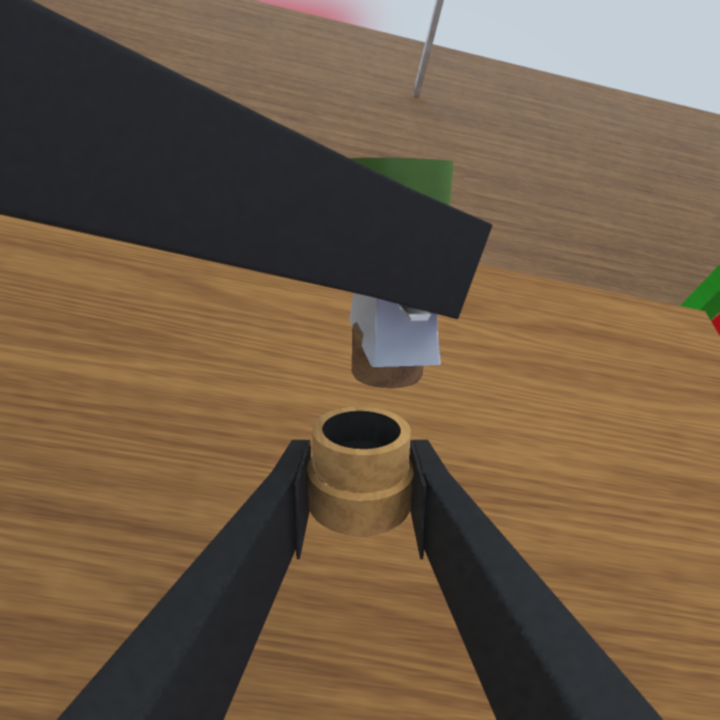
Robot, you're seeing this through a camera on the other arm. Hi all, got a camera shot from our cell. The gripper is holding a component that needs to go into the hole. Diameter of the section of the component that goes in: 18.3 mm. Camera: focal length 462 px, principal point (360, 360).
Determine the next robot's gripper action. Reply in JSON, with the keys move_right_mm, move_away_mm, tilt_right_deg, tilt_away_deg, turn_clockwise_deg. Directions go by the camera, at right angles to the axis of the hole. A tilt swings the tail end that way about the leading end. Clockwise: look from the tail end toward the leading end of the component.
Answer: {"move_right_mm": -6.1, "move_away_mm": -2.4, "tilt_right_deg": 0, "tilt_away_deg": 0, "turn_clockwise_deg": 0}
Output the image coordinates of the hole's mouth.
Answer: (361, 428)
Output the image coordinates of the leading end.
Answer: (386, 374)
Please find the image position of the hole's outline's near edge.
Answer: (359, 449)
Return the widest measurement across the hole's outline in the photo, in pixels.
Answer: 79
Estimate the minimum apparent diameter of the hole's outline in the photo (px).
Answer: 39
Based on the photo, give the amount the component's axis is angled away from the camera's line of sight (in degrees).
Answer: 67.9
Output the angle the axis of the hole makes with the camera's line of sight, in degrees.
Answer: 61.2
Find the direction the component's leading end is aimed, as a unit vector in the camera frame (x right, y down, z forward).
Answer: [-0.02, 0.94, 0.35]
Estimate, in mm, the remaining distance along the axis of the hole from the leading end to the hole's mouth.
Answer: 14.7 mm
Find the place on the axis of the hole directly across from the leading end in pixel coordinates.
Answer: (363, 377)
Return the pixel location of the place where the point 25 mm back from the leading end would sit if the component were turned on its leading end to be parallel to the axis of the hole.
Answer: (391, 277)
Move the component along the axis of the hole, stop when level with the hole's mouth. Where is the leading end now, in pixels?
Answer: (384, 425)
